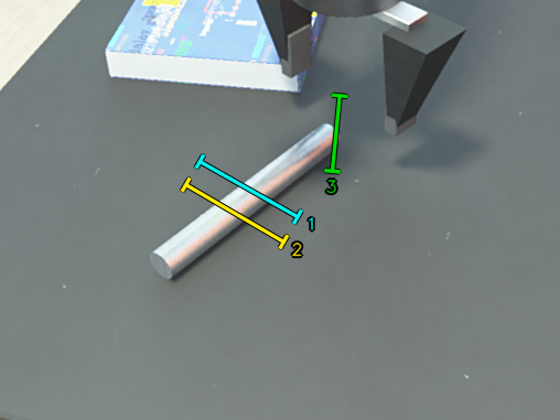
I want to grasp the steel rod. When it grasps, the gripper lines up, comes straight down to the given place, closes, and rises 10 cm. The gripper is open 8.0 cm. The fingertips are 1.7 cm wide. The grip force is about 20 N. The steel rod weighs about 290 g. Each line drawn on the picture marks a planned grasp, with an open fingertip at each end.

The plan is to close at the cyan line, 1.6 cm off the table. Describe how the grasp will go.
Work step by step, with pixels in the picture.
Open fingertips: (199, 161) and (297, 216)
Way in: clear.
The fingers overlap it by 0.2 cm from their tips.
They meet a corner or a slope.
That's too steep for friction to hold.
Answer: It slips out of the fingers as they lift.
